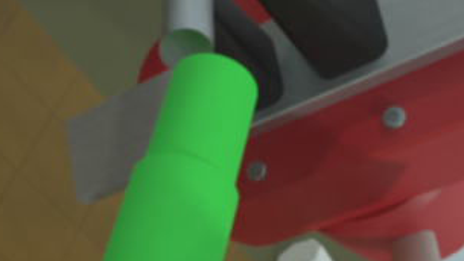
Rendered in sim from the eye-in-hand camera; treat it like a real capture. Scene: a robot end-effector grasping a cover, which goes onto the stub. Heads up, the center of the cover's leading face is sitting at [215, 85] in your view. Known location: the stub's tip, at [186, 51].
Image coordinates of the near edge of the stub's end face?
[186, 28]
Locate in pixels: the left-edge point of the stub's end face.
[159, 51]
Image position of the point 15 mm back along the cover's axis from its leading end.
[190, 171]
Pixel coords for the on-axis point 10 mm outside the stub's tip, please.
[185, 99]
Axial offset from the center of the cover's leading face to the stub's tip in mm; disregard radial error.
7.0 mm
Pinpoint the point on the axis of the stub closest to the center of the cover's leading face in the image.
[185, 84]
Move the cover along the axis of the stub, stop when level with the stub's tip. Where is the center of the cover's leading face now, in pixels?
[214, 52]
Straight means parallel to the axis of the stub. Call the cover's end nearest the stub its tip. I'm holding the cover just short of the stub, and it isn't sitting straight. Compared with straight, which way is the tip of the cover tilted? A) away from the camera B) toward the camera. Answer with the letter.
B
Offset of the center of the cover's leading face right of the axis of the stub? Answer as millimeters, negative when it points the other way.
4.1
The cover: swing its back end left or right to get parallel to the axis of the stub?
Right
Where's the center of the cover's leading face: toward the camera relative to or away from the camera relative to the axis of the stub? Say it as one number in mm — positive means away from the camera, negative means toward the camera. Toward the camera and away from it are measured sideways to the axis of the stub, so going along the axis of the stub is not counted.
0.1
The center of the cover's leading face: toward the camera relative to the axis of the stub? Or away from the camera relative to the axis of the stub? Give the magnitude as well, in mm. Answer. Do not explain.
0.1 mm away
